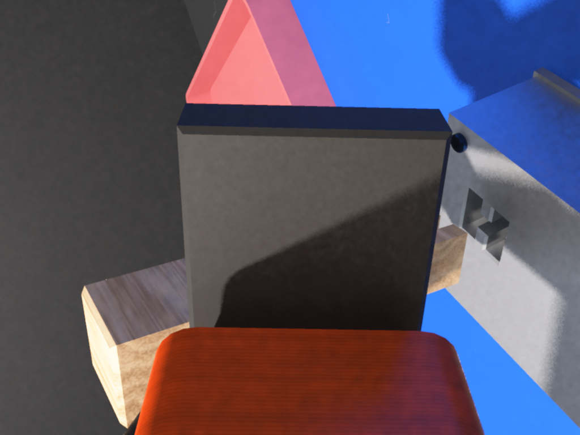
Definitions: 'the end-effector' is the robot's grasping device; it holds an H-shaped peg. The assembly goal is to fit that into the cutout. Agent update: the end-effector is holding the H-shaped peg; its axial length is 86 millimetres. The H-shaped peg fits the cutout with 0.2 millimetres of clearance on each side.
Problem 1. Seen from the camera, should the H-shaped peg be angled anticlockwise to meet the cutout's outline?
No
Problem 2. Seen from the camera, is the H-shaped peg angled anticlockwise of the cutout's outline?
Yes
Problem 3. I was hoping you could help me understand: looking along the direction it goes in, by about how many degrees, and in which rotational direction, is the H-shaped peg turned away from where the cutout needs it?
11° counterclockwise
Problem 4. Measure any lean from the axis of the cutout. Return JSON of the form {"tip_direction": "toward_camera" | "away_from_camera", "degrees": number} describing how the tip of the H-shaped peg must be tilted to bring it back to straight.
{"tip_direction": "toward_camera", "degrees": 10}
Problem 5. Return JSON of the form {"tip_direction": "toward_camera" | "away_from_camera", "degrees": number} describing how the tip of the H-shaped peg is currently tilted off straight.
{"tip_direction": "away_from_camera", "degrees": 10}
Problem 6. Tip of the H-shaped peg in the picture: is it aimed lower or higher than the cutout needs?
lower
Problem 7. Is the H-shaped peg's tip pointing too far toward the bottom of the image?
Yes
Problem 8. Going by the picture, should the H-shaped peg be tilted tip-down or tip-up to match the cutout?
tip-up
